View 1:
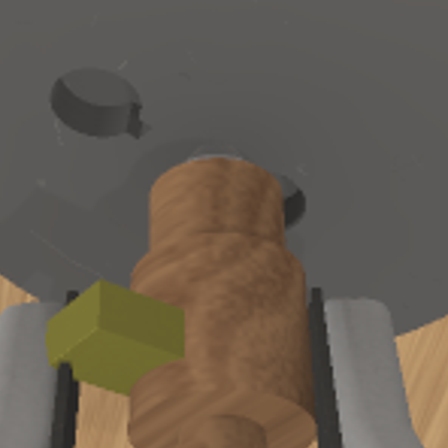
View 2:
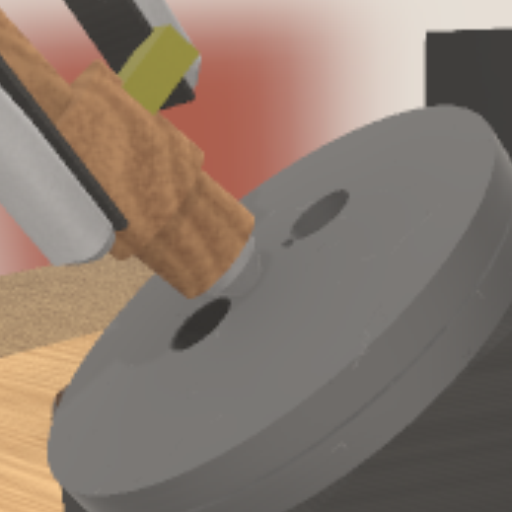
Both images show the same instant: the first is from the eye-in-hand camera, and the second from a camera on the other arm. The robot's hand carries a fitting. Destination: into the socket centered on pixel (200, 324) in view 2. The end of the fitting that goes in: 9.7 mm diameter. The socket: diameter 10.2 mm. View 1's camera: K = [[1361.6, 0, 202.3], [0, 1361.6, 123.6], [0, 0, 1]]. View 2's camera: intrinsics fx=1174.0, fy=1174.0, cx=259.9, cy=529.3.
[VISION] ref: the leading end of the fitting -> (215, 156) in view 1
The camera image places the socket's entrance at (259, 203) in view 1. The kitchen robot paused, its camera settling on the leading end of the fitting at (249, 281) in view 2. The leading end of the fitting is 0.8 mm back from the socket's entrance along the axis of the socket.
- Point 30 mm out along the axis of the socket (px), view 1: (235, 421)
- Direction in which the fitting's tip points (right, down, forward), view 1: [-0.01, -0.78, 0.63]
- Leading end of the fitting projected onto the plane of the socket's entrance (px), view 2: (253, 286)
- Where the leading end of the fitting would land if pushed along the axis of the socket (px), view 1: (215, 151)
